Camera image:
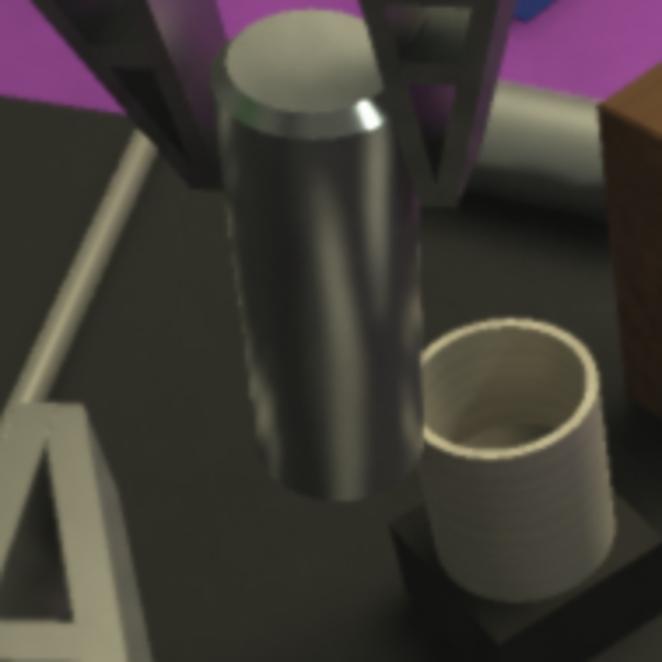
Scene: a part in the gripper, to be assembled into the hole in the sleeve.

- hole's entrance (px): (500, 386)
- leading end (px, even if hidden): (342, 447)
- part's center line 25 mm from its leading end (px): (332, 319)
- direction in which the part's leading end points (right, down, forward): [-0.10, 0.65, 0.76]
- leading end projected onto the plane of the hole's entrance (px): (344, 457)
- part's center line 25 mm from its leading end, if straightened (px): (306, 315)

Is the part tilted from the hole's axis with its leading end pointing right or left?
left

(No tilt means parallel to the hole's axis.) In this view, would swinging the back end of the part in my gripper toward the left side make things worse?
No

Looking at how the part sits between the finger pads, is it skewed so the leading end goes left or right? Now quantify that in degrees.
11° left

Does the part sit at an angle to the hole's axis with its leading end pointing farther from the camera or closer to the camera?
farther

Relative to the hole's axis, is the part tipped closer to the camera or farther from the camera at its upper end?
closer

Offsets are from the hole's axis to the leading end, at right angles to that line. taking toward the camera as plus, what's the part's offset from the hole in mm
+7.4 mm
